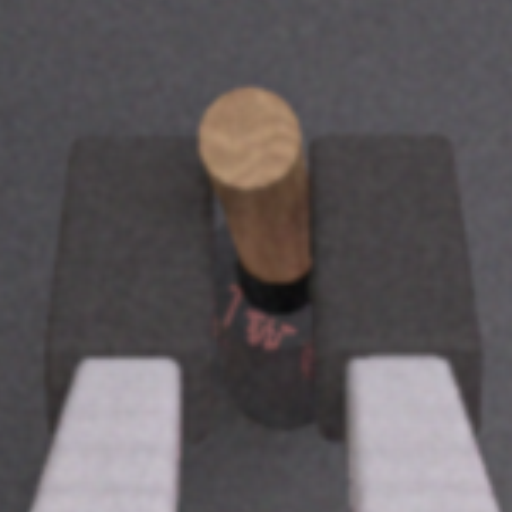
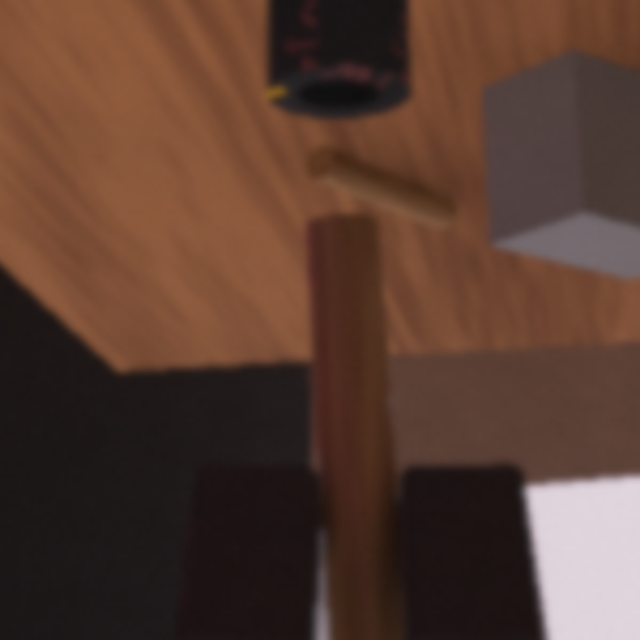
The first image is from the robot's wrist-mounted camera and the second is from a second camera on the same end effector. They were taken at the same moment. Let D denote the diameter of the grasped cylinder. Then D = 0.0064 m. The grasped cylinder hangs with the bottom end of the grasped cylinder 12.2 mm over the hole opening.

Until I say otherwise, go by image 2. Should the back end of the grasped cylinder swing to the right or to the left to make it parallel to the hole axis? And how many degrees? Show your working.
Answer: Tip at (342, 226)
30 mm back along its center line: (363, 576)
If it were straight, that would be at (351, 580)
The difference has a component of 12.6 px to the right
At about 12.46 px/mm, that's 12.6 / 12.46 = 1.0 mm
Its back end leans asin(1.0 / 30) = 2° that way, so its tip points to the left
So: 2 degrees left

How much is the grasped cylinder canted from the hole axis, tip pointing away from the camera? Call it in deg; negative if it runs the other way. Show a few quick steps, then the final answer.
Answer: If it were straight, the grasped cylinder would be seen about 72° from end-on
It's seen about 69° from end-on
Its back end leans 72 - 69 = 3° nearer to the camera, so its tip points further from the camera
So: 3

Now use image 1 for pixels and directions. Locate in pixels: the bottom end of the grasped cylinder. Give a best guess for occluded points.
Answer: (277, 241)

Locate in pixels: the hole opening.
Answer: (279, 271)

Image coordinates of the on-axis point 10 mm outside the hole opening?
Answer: (277, 245)

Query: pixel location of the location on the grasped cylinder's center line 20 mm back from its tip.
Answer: (264, 194)

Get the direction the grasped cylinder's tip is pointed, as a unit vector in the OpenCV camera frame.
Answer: [0.08, 0.34, 0.94]

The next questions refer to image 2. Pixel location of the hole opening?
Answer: (339, 94)

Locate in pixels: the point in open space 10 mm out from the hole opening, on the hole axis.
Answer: (342, 202)

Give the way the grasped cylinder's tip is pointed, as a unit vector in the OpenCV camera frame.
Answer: [-0.05, -0.92, 0.38]

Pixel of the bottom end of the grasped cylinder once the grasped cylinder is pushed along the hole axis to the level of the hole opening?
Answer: (339, 93)

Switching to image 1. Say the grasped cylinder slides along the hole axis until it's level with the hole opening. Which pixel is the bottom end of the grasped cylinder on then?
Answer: (279, 273)
